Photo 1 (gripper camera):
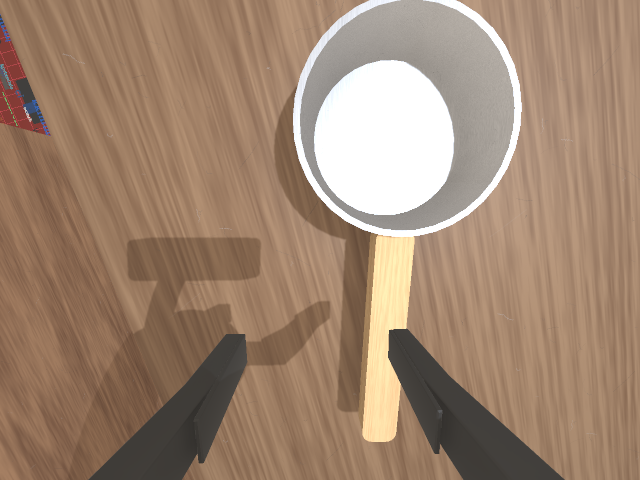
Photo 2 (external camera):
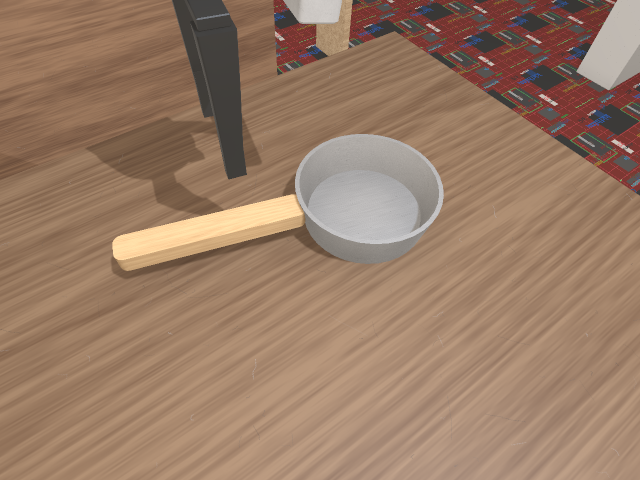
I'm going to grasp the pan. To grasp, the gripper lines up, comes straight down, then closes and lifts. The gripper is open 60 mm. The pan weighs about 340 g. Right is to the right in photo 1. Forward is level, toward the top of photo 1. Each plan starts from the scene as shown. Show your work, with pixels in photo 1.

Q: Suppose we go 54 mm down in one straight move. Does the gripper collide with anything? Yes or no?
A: Path of the gripper's tip: [317, 345] to [316, 295]
Height above the table: 71 mm to 16 mm
After 38 mm, a finger hits the pan at [372, 295].
Answer: Yes

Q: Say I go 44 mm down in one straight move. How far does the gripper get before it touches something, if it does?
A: Path of the gripper's tip: [317, 345] to [316, 302]
Height above the table: 71 mm to 27 mm
After 38 mm, a finger hits the pan at [372, 295].
Answer: About 38 mm
